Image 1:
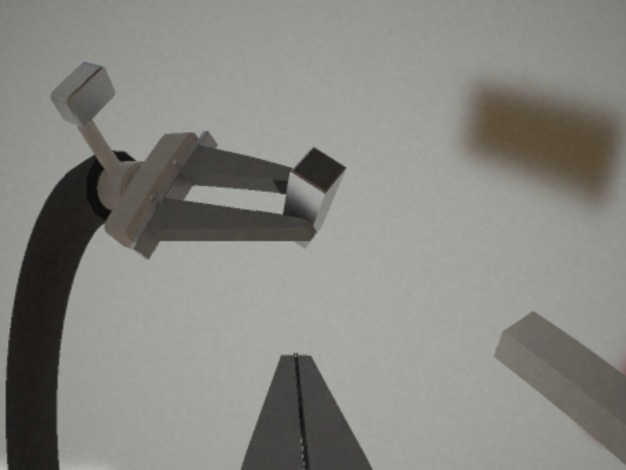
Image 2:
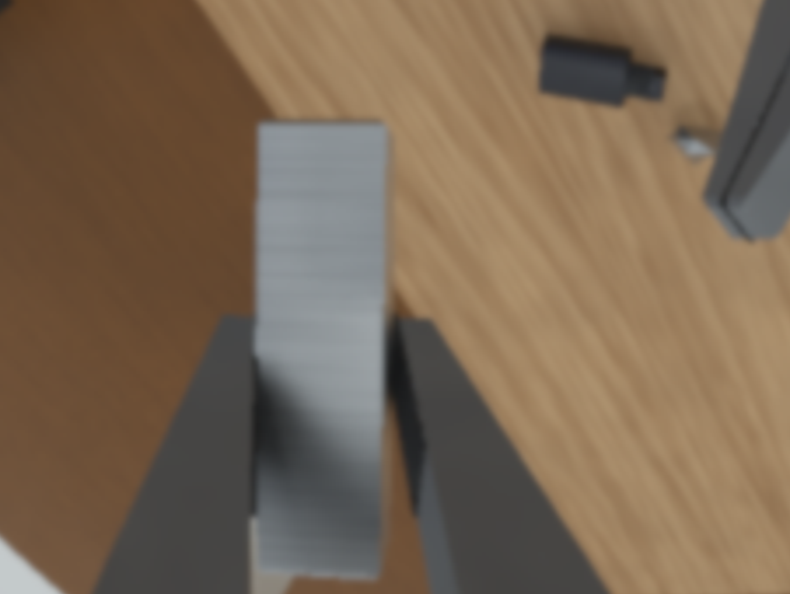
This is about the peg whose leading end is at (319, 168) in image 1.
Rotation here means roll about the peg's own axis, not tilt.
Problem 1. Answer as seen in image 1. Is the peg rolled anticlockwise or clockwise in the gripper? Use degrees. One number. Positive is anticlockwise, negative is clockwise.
-12

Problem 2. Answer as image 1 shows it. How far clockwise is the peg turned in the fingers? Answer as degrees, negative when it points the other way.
12

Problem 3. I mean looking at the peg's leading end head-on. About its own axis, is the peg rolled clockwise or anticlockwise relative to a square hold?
Clockwise

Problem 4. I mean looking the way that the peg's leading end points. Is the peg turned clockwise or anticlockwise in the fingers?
Anticlockwise
